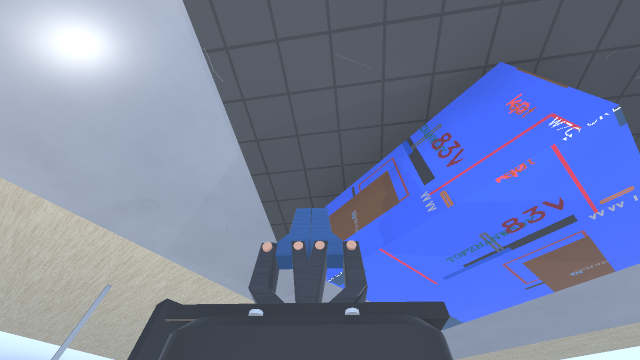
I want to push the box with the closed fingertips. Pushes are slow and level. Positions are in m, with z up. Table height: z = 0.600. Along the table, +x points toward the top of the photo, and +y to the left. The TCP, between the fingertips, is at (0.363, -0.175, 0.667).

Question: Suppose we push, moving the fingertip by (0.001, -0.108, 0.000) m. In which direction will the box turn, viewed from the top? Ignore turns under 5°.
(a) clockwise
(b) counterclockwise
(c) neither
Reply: a
